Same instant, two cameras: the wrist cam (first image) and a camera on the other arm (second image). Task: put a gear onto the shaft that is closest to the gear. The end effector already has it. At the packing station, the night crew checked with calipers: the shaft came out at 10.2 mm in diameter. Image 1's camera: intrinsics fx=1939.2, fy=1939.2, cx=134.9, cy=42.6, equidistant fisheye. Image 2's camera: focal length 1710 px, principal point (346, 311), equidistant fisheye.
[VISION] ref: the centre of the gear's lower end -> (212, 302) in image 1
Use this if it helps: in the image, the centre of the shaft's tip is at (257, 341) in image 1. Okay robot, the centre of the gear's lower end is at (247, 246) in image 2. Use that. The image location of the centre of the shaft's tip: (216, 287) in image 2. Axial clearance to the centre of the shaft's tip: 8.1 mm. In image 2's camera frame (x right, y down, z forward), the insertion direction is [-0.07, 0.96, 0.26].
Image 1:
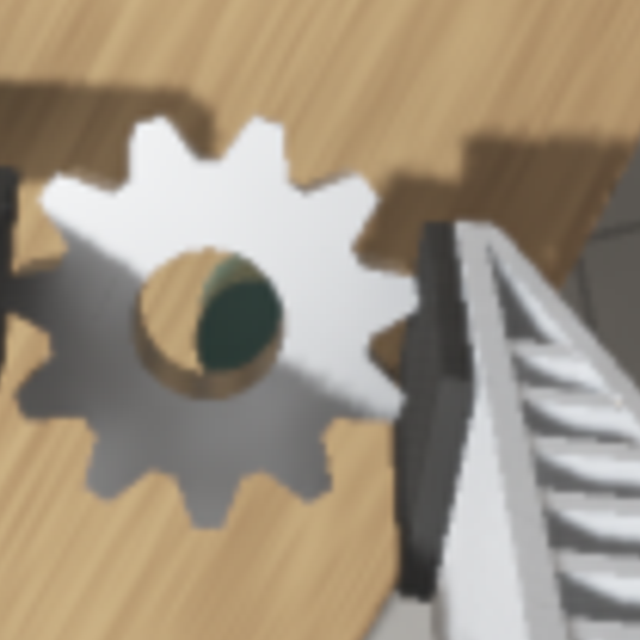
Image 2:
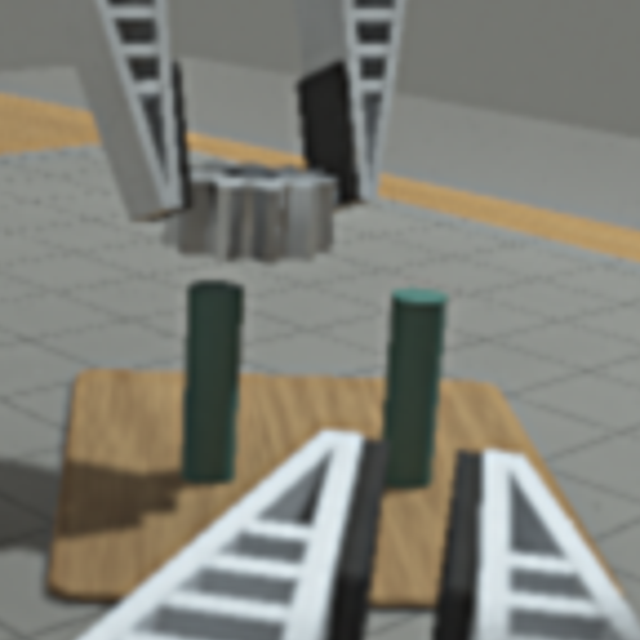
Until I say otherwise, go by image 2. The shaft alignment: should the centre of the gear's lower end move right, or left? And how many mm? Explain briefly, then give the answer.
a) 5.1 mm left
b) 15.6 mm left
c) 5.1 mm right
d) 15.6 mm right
Leading end at (247, 246), shaft at (216, 287)
Gap along the axis ≈ 8.1 mm
Pushed straight on, it lands at (244, 290)
Its miss has a component of 28.6 px right
Scale that way ≈ 5.65 px/mm
Offset = 28.6 / 5.65 = 5.1 mm
Final answer: a

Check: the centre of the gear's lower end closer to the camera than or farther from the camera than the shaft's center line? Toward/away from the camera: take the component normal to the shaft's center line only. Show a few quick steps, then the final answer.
Leading end at (247, 246), shaft at (216, 287)
Gap along the axis ≈ 8.1 mm
Pushed straight on, it lands at (244, 290)
Its miss has a component of 2.0 px closer to the camera
Scale that way ≈ 1.43 px/mm
Offset = 2.0 / 1.43 = 1.4 mm
Final answer: Closer

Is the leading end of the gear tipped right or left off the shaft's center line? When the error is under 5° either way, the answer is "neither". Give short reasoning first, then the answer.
Leading end at (247, 246)
10 mm back along its center line: (250, 190)
If it were straight, that would be at (250, 190)
The difference has a component of 0.2 px left
At about 5.74 px/mm, that's 0.2 / 5.74 = 0.0 mm
Its rear end leans asin(0.0 / 10) = 0° that way
Final answer: neither
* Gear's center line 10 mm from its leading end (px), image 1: (209, 319)
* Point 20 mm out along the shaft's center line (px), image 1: (261, 372)
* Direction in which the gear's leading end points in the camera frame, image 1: [0.06, 0.02, 1.00]
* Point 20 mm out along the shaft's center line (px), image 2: (222, 176)
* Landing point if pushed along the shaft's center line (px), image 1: (213, 293)

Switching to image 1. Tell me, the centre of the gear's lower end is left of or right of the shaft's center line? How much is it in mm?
Left, 3.6 mm

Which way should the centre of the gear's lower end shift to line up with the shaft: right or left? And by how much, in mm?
Right, 3.6 mm
